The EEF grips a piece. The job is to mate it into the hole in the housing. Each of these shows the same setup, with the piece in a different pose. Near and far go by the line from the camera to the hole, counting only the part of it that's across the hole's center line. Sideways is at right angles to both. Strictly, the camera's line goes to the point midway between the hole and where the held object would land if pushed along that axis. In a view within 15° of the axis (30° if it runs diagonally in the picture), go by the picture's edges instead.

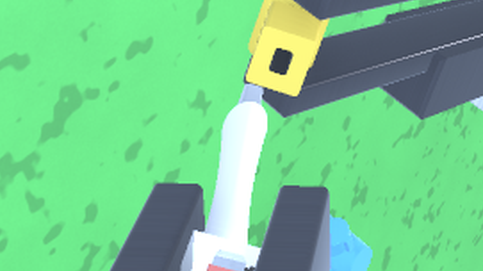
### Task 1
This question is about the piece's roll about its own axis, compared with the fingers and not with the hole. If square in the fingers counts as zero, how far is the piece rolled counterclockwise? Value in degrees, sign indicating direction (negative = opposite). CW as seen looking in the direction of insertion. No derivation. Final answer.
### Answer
-21
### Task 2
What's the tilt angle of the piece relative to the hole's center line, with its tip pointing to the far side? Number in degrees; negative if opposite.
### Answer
+2
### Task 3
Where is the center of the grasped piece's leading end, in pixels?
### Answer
x=250, y=96

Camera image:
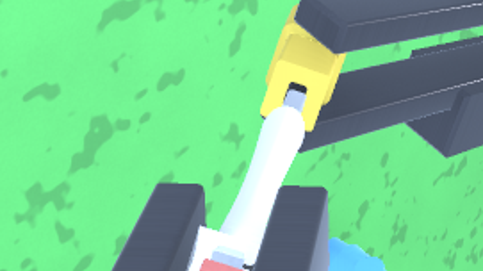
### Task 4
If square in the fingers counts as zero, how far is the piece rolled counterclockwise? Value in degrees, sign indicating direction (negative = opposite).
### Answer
-17
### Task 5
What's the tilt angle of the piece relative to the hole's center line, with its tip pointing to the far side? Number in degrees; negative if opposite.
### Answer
+1
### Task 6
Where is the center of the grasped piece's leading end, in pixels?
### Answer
x=294, y=103

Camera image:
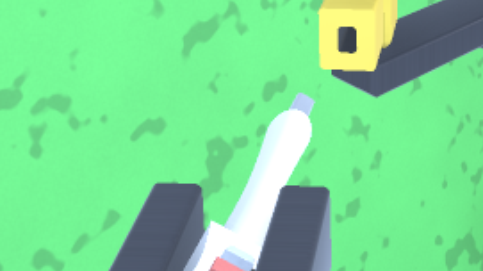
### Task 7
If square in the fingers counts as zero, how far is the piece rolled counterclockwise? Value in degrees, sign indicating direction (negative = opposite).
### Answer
-29
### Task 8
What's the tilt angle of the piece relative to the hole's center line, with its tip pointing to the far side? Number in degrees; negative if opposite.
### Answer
+2
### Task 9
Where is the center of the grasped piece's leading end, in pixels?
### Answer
x=301, y=106

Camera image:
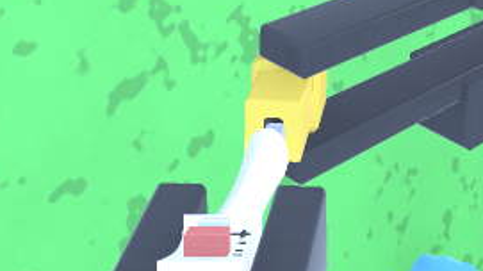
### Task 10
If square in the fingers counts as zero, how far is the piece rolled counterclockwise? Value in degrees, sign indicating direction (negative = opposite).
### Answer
0
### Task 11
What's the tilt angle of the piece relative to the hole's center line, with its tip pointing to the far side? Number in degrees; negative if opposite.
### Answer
+12
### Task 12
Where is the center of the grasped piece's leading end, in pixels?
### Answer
x=275, y=136

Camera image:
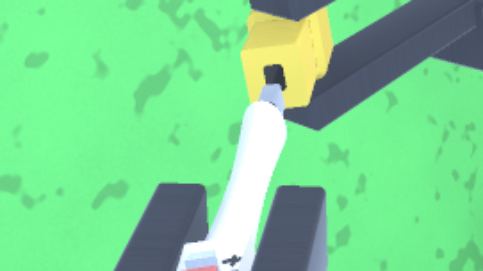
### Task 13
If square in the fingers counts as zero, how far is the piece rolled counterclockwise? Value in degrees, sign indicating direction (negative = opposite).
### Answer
+10
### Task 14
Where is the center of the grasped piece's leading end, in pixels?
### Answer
x=273, y=96

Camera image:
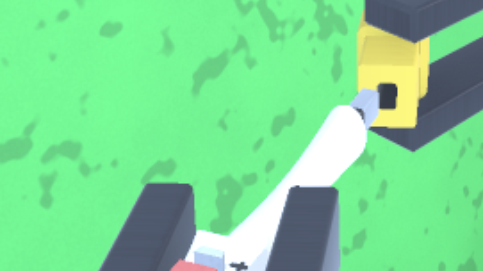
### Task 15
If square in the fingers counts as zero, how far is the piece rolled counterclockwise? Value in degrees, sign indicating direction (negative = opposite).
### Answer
0
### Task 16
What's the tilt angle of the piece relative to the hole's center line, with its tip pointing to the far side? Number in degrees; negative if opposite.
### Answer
-3
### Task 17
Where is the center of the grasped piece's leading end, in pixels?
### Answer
x=370, y=101

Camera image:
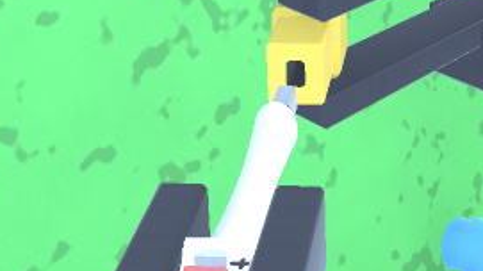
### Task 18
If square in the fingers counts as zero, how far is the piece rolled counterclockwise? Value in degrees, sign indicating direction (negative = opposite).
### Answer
0
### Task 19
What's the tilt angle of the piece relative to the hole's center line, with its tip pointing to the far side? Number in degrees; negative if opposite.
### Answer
0
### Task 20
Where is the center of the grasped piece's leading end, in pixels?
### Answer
x=287, y=98

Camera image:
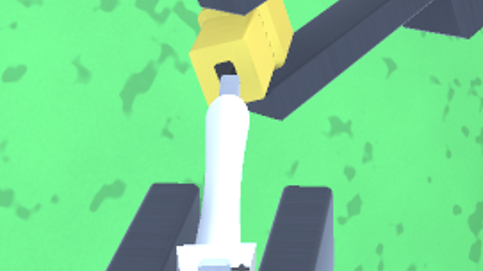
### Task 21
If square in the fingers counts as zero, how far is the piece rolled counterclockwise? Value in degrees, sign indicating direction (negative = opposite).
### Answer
-5
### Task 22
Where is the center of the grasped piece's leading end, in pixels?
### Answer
x=230, y=86
